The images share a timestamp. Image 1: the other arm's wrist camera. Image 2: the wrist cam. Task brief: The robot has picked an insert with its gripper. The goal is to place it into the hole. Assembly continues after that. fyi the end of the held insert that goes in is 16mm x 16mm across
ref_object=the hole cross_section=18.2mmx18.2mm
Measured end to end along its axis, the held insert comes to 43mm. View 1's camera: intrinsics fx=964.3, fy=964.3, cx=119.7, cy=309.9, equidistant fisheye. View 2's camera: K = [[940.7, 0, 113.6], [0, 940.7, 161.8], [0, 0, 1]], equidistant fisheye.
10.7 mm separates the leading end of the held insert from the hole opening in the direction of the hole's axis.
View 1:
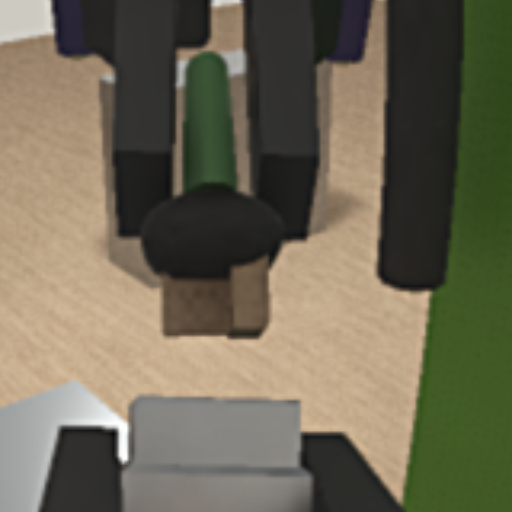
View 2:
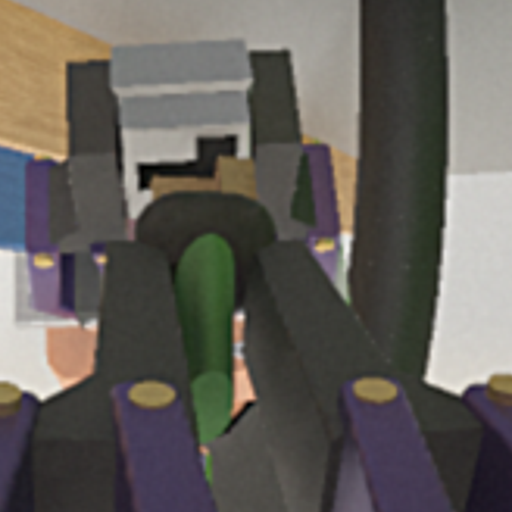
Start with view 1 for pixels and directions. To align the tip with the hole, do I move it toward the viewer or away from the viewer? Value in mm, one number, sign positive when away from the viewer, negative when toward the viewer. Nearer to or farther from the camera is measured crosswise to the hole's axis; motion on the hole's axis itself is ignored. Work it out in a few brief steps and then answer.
View 1: tip at (214, 334), hole at (208, 401)
View 2: tip at (199, 189), hole at (187, 174)
Let g be the gap along the axis, d the offset away from view 1's camera, and s the offset to the right in view 1
s ≈ 0.6 mm
In view 1 it looks 10.3 mm out along the axis: 1.0 g - 0.05 d = 10.3
In view 2 it looks 2.6 mm out along the axis: 0.7 g - 0.7 d + 0.12 s = 2.6
Solving: g = 10.7 mm, d = 7.0 mm
Answer: -7.0
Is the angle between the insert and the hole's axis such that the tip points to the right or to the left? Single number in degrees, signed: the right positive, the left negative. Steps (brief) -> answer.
Tip at (214, 334)
30 mm back along its center line: (208, 147)
If it were straight, that would be at (216, 147)
The difference has a component of 7.9 px to the left
At about 6.26 px/mm, that's 7.9 / 6.26 = 1.3 mm
Its tail end leans asin(1.3 / 30) = 2° that way, so its tip points to the right
Answer: 2
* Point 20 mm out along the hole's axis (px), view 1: (211, 266)
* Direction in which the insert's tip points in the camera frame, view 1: [0.01, 0.99, -0.14]
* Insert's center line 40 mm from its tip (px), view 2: (206, 393)
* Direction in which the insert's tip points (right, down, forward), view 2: [0.03, -0.69, 0.72]
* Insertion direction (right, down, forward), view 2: [-0.01, -0.69, 0.72]
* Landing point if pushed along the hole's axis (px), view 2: (194, 145)
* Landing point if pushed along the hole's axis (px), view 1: (212, 404)
